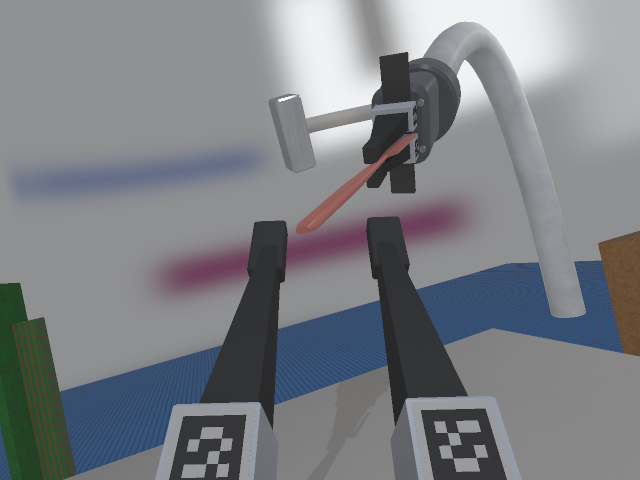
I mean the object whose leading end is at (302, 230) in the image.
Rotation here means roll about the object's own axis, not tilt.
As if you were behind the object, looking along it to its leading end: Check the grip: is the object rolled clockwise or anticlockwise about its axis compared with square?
clockwise
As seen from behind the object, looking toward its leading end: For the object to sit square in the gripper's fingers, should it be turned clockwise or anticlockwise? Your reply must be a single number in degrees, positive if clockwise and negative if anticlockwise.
-18.8
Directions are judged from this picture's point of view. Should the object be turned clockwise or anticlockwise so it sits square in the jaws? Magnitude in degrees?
clockwise, 18.8°
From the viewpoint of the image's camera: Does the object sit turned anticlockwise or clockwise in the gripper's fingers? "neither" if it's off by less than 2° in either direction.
anticlockwise
